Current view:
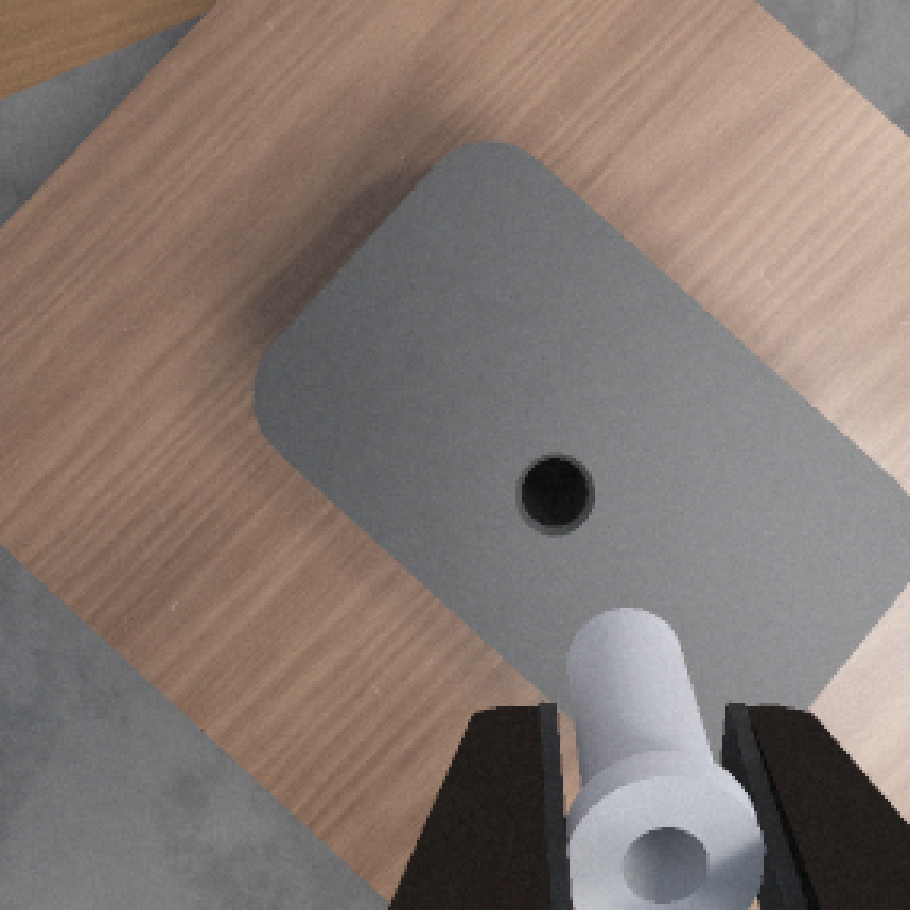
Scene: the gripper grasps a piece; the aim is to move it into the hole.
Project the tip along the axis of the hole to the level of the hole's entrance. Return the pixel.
(558, 447)
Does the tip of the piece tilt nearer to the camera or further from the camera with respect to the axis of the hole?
Nearer
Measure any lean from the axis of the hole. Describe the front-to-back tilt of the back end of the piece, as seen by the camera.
Leaning away from the camera
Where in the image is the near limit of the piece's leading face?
(610, 610)
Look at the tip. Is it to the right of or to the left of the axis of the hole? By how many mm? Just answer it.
Right, 3 mm
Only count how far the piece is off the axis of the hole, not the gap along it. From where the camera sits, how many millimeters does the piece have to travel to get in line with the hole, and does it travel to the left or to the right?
3 mm, to the left
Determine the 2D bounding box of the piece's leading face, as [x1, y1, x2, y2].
[568, 608, 680, 711]
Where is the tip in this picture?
(624, 660)
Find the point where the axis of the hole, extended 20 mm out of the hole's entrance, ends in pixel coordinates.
(565, 536)
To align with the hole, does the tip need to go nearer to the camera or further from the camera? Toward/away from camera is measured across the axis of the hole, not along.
Further
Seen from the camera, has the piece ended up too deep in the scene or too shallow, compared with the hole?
Too shallow
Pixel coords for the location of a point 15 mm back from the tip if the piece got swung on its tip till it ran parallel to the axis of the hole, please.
(657, 765)
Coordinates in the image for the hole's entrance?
(555, 494)
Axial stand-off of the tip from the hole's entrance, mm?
73 mm
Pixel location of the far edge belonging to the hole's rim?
(564, 527)
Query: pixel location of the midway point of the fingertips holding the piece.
(639, 728)
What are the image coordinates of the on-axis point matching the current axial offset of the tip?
(619, 754)
